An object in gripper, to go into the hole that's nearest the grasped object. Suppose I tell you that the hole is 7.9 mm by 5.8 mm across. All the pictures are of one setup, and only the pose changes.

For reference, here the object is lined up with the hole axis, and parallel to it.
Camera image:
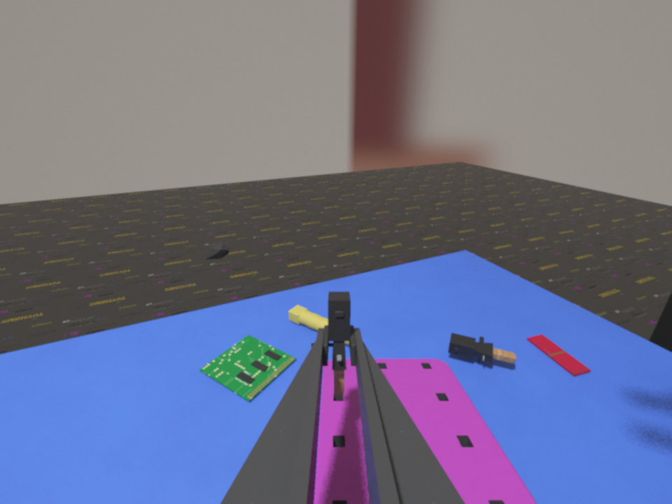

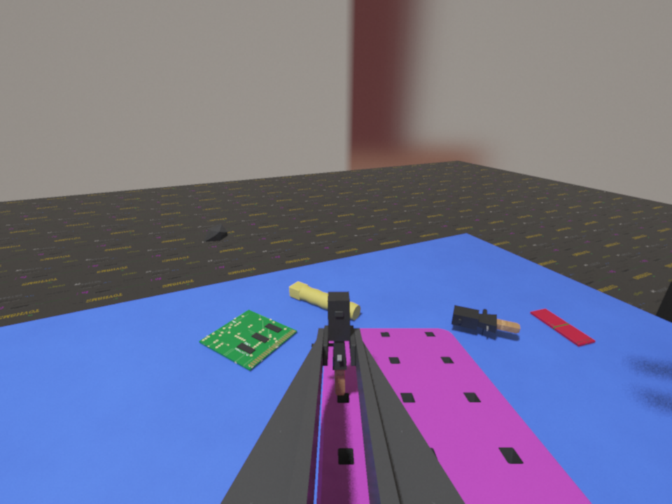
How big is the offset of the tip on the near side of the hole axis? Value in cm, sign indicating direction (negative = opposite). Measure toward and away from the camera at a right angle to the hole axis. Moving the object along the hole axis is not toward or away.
0.02
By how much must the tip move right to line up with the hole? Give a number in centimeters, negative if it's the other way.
0.15
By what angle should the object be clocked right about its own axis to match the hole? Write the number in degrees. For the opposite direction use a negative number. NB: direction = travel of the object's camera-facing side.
0
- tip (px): (339, 391)
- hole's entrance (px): (343, 397)
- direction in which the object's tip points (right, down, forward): [0.01, 0.98, 0.18]

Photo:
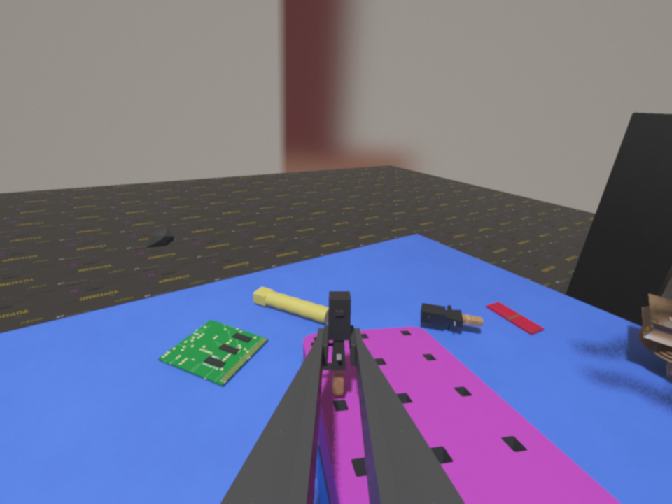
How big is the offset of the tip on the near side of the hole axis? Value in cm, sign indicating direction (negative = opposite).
-0.53
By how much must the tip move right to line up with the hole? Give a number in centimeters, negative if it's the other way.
0.13
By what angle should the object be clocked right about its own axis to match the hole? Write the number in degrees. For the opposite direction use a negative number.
11
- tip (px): (338, 392)
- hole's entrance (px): (340, 405)
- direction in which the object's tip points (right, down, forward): [-0.02, 0.99, 0.16]

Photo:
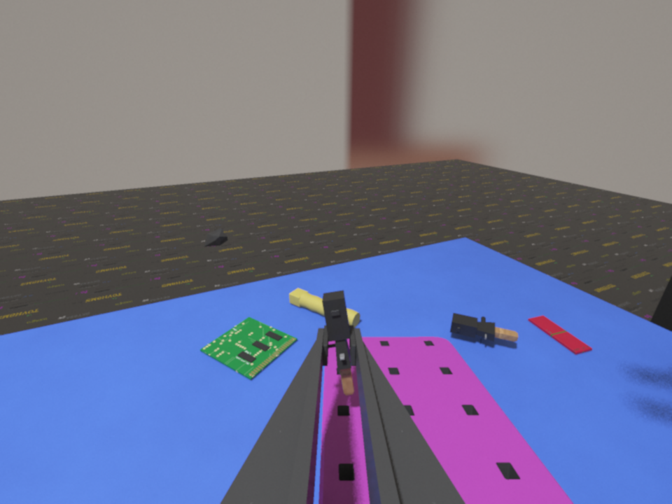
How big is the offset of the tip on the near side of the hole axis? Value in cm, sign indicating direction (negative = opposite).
0.20
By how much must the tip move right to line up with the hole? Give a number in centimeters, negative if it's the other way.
-0.26
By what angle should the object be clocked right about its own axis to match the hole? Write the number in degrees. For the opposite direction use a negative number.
1
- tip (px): (349, 391)
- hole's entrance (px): (343, 410)
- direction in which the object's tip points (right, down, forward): [0.16, 0.98, 0.14]

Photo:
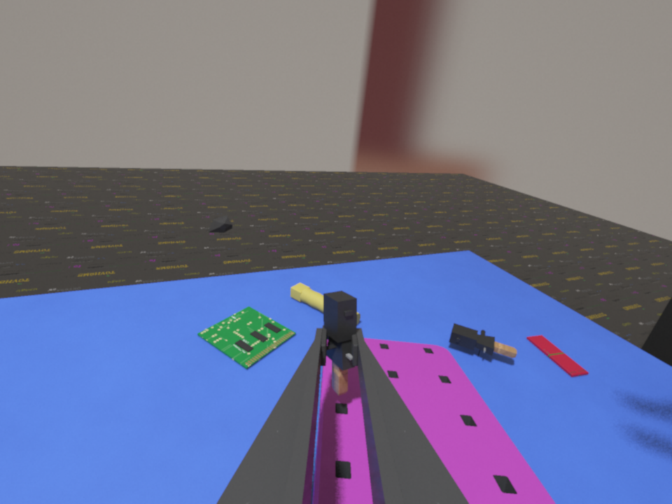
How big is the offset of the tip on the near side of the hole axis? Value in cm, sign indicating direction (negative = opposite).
0.03
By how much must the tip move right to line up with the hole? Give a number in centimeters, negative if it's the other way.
0.18
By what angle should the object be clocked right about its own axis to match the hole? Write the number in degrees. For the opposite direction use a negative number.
-29
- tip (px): (339, 391)
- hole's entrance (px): (341, 408)
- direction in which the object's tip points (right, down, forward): [0.00, 0.98, 0.18]
